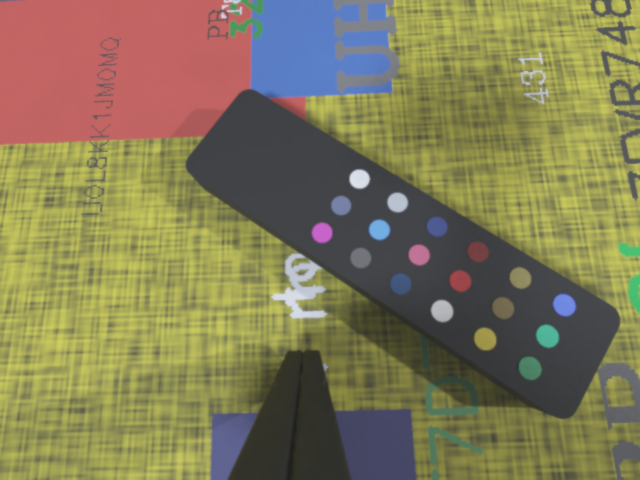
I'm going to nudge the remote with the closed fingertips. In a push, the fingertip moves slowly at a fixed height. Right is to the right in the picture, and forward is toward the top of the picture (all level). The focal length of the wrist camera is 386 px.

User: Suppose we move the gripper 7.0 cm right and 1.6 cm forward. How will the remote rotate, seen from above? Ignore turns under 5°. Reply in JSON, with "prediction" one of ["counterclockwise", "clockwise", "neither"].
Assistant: {"prediction": "counterclockwise"}

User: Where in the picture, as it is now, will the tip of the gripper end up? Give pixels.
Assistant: (504, 316)

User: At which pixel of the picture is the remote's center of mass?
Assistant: (385, 241)
